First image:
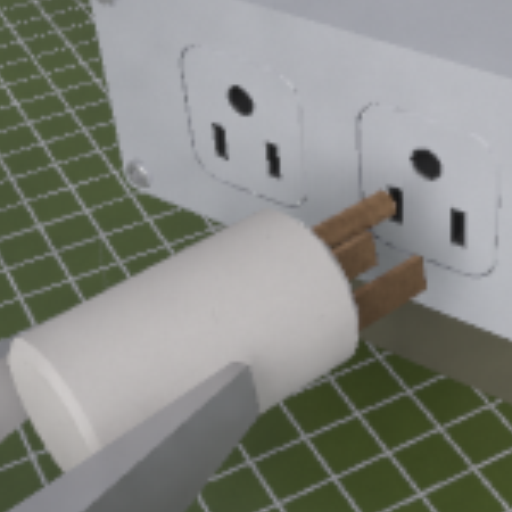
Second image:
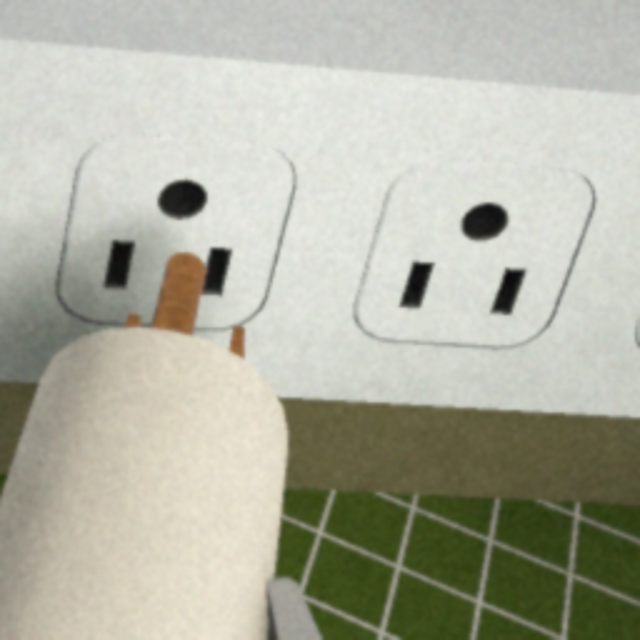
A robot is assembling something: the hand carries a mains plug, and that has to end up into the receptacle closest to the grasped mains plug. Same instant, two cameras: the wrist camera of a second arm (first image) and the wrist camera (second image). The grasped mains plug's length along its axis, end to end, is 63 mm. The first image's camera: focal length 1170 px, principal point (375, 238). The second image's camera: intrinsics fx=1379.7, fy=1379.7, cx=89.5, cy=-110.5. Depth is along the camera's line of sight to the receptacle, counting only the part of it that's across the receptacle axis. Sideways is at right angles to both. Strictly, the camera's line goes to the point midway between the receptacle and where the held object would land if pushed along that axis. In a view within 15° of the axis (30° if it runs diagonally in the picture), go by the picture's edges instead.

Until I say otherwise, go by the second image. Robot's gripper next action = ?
Tilt the mains plug's back end 16° right and 4° away from the camera, pivoting on its tip. Roll it 10° clockwise, as seen from its back end. Shift the mains plug 1.2 mm towards the camera. Then push it straight in.
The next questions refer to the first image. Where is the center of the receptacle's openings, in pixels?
(426, 192)
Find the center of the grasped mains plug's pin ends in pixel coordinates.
(393, 232)
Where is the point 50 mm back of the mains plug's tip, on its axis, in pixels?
(133, 381)
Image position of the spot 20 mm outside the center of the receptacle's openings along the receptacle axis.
(361, 256)
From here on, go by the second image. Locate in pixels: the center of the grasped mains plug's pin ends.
(186, 305)
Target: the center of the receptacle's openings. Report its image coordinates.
(174, 236)
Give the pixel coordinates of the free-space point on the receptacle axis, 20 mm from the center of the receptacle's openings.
(196, 352)
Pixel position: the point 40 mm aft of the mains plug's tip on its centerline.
(124, 588)
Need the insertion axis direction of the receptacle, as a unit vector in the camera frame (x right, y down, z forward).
[-0.07, -0.43, 0.90]
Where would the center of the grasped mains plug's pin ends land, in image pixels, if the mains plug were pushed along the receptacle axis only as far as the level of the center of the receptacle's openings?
(175, 244)
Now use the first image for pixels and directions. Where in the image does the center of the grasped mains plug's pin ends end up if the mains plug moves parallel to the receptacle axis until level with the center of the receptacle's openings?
(428, 198)
